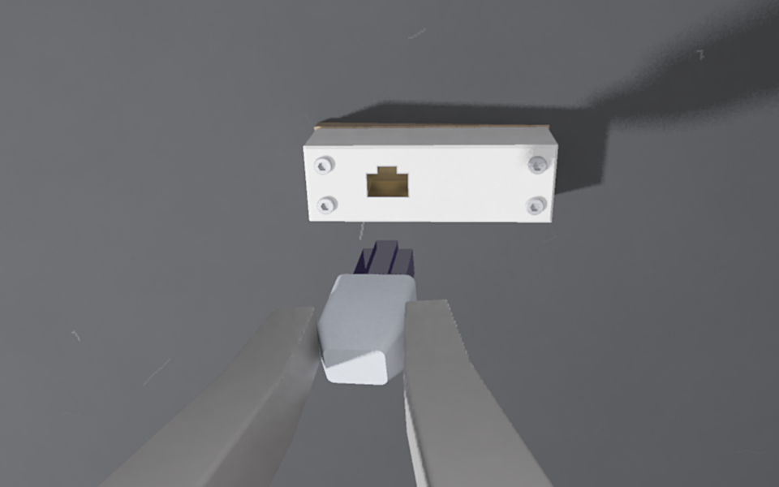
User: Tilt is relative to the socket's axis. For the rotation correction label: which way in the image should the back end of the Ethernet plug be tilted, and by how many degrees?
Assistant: Right, 3.7°
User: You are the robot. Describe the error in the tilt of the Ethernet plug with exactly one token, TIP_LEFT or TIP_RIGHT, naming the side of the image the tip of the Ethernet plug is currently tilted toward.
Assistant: TIP_RIGHT
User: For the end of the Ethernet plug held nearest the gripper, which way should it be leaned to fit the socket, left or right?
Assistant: right
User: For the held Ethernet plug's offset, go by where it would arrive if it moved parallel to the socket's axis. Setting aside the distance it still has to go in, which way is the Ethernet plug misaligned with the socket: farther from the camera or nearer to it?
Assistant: Farther
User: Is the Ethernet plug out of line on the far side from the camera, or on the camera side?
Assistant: On the far side from the camera, 3 mm.
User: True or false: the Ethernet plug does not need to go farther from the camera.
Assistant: True
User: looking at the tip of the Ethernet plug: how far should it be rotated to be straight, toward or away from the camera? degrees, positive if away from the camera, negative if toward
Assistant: +5.7°
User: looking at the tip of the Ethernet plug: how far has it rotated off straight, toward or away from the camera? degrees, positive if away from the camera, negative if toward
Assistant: -5.7°
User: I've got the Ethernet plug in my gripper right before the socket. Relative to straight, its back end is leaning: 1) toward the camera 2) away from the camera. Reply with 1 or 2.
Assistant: 2
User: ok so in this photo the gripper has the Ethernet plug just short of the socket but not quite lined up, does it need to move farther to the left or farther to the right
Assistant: farther to the left
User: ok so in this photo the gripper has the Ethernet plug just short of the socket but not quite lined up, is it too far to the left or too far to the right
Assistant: too far to the right
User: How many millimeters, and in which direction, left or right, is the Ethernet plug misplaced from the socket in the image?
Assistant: 4 mm, right
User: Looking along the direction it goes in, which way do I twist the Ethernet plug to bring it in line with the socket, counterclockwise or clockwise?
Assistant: Twist it 2.7° clockwise.
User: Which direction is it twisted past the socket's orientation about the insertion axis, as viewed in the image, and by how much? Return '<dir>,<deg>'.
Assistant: counterclockwise,2.7
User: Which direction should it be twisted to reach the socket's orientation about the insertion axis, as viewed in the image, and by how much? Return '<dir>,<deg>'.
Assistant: clockwise,2.7
